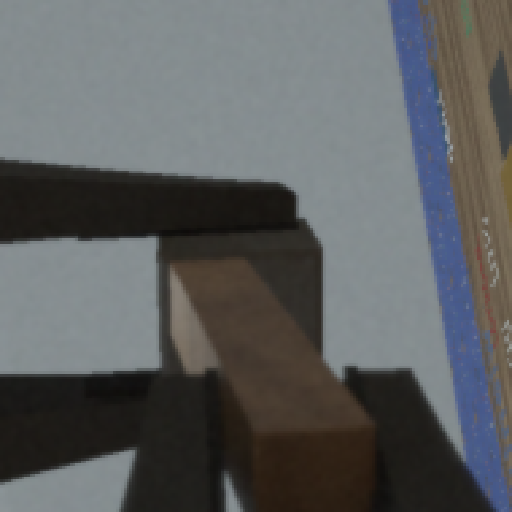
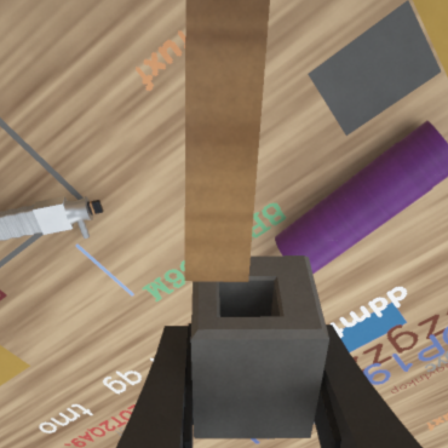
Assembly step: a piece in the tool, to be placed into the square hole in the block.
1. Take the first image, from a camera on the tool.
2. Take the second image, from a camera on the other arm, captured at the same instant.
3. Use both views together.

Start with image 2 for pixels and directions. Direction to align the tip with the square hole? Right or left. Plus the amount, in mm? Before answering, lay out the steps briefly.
Tip at (215, 266), square hole at (248, 295)
Gap along the axis ≈ 9.0 mm
Pushed straight in, it lands at (215, 307)
Its miss has a component of 32.3 px left
Scale that way ≈ 5.51 px/mm
Offset = 32.3 / 5.51 = 5.9 mm
Final answer: 5.9 mm right
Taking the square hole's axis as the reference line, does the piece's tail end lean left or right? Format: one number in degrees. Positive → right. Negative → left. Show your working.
Tip at (215, 266)
30 mm back along its center line: (223, 79)
If it were straight, that would be at (217, 86)
The difference has a component of 5.0 px right
At about 7.3 px/mm, that's 5.0 / 7.3 = 0.7 mm
Its tail end leans asin(0.7 / 30) = 1° that way, so its tip points left
Final answer: 1
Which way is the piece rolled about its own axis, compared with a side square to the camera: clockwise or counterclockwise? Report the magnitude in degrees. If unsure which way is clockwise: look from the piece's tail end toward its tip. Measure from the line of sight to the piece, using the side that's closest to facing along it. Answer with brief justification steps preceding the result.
Across its tip, its midline runs from (185, 266) to (246, 267)
Square to the camera, that would run from (185, 265) to (246, 267)
So it's rolled about 2° counterclockwise
Final answer: 2 deg counterclockwise
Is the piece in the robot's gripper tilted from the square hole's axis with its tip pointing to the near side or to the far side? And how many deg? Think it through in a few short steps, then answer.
If it were straight, the piece would be seen about 54° from end-on
It's seen about 60° from end-on
Its tail end leans 60 - 54 = 6° to the far side, so its tip points to the near side
Final answer: 6 deg to the near side
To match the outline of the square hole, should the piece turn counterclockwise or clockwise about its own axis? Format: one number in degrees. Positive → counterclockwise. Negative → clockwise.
0
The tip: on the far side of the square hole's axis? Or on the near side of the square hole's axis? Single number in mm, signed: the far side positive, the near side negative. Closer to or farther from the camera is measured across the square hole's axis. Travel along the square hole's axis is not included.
-3.6
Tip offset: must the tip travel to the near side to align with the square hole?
No
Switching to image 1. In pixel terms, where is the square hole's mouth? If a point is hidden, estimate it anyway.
(229, 323)
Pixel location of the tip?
(207, 296)
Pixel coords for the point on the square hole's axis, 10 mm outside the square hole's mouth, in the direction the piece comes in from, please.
(232, 341)
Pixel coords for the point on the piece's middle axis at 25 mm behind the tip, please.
(237, 348)
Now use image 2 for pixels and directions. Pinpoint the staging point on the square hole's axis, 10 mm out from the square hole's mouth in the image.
(250, 250)
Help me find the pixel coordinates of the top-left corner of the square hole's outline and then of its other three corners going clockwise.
(218, 278), (274, 277), (280, 314), (220, 314)
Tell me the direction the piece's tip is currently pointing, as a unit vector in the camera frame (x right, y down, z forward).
[-0.02, 0.84, 0.53]
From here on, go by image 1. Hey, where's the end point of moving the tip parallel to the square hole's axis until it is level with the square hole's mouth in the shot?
(206, 282)
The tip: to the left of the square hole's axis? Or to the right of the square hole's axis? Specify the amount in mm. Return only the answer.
3.4 mm left
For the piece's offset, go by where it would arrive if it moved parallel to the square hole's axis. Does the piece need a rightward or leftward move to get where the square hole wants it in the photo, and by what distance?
Rightward, 3.4 mm
